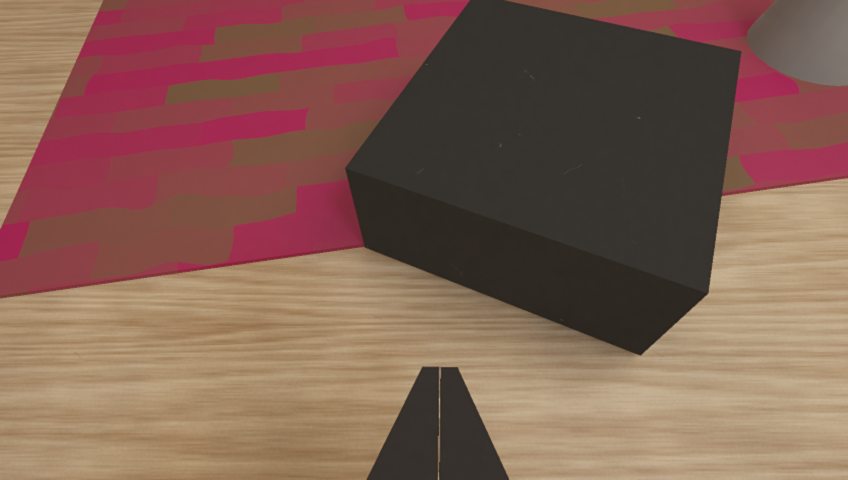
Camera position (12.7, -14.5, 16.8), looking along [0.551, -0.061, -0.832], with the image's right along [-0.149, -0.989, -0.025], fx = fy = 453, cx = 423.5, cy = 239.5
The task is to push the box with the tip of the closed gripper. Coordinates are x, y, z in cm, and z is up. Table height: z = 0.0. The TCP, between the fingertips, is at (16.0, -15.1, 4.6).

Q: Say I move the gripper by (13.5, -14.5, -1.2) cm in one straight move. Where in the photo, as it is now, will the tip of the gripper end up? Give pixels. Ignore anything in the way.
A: (694, 60)

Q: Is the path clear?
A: No.
